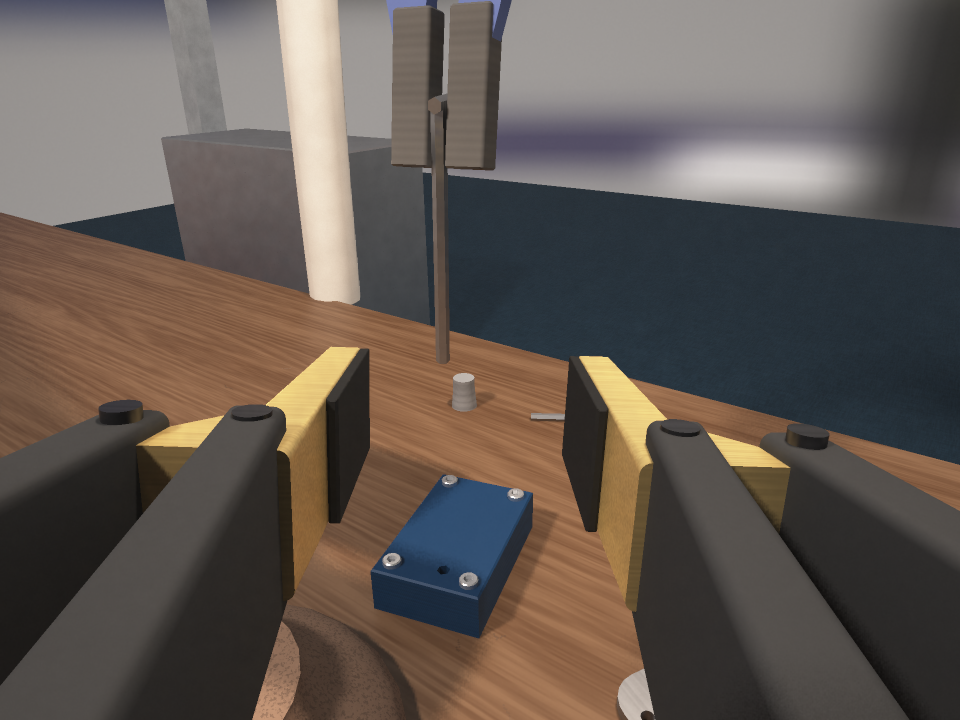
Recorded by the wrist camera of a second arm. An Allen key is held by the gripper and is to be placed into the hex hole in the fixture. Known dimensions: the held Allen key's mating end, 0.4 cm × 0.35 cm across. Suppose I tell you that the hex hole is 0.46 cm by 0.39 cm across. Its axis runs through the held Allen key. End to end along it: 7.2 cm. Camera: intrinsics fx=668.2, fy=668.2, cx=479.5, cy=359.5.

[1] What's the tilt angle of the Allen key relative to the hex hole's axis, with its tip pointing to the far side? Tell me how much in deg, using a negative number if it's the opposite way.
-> +6
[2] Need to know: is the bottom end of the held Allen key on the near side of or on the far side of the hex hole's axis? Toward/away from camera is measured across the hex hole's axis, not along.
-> Near side
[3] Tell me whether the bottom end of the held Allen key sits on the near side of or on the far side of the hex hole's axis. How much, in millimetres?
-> 1.8 mm to the near side
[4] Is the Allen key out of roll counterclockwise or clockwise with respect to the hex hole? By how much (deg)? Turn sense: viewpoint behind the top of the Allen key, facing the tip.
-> Can't tell exactly from this view: somewhere between 12° clockwise and 17° counterclockwise. I'd look again from closer, or from another side.
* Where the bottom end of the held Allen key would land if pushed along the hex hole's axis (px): (451, 573)
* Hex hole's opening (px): (443, 569)
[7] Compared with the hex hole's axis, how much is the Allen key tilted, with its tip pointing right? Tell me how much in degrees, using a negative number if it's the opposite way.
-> -1
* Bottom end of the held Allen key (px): (442, 361)
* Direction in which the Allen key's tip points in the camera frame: [-0.01, 0.87, 0.50]
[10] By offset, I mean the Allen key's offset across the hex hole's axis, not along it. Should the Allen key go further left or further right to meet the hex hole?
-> left
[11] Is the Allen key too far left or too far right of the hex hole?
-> right
